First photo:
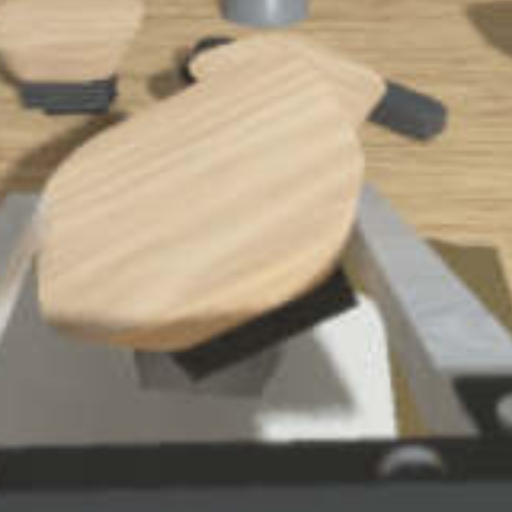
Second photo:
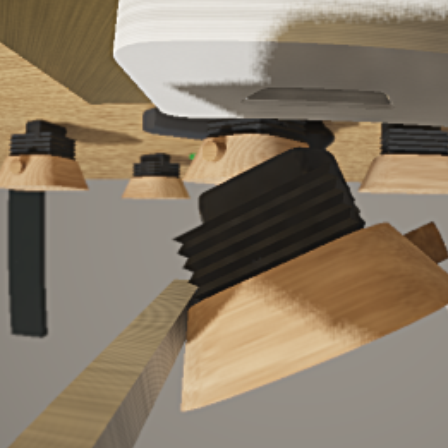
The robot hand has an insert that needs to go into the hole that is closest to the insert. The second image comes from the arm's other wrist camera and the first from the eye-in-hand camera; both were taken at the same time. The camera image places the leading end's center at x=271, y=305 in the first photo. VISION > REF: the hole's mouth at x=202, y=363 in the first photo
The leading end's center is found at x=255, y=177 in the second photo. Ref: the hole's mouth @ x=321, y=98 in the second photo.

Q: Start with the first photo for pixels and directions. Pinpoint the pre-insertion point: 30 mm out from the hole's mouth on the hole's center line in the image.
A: x=198, y=251
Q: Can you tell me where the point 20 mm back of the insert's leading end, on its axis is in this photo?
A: x=228, y=246
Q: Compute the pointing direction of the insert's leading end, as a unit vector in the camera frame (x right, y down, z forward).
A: [0.46, 0.69, 0.56]
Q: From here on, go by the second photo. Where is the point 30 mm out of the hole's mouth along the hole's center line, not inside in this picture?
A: x=320, y=237
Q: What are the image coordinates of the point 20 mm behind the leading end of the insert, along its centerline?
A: x=292, y=264
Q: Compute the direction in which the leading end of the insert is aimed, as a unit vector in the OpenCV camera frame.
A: [-0.39, -0.90, 0.19]
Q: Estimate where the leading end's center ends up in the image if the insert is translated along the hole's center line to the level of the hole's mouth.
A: x=257, y=96
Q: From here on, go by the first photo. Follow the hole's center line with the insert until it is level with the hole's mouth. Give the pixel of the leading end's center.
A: x=269, y=369
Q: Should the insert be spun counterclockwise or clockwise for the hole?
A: Clockwise
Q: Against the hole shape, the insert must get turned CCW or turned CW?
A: CW
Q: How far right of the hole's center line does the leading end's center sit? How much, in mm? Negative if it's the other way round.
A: 13.9
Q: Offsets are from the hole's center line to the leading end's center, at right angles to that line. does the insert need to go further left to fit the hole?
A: yes
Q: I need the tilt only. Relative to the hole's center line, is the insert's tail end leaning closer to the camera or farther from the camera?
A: Closer
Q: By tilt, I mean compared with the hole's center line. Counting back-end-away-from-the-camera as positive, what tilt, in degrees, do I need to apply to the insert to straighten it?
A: 12 degrees
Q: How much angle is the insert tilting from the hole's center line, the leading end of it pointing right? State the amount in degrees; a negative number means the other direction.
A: 24
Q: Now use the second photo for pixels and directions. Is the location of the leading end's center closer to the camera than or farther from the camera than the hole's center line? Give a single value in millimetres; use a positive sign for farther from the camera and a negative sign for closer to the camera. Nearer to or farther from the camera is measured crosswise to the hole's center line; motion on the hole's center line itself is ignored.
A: -1.0
